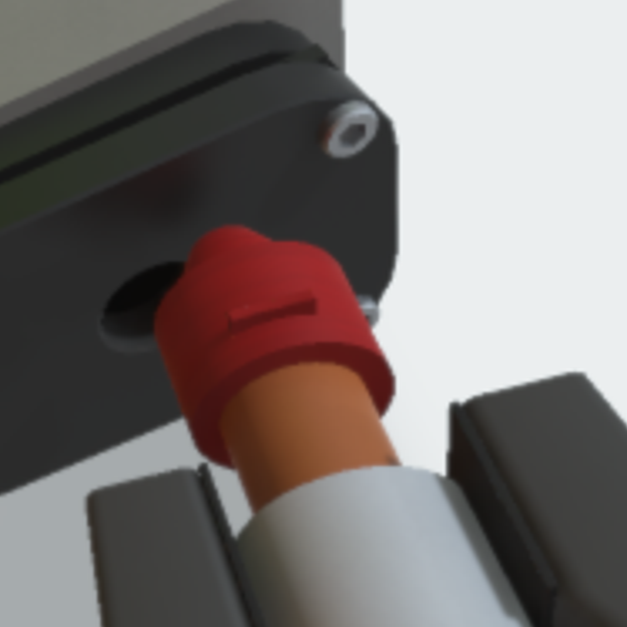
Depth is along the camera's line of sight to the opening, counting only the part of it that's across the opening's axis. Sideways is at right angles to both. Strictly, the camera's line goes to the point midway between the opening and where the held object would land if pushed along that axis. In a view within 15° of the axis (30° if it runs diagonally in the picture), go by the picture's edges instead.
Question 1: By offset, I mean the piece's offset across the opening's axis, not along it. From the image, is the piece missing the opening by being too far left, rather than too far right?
No
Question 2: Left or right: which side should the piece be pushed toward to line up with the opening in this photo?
left
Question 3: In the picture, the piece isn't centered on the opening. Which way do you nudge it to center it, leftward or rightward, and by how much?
Leftward, 8 mm
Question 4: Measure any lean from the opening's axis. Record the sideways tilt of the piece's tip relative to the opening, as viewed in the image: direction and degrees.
Right, 11°
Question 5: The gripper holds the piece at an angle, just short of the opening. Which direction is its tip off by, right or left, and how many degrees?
Right, 11 degrees
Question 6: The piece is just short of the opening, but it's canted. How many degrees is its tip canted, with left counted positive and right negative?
-11°
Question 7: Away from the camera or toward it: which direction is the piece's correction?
Away from the camera.
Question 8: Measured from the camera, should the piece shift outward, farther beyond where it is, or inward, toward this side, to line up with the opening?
Outward
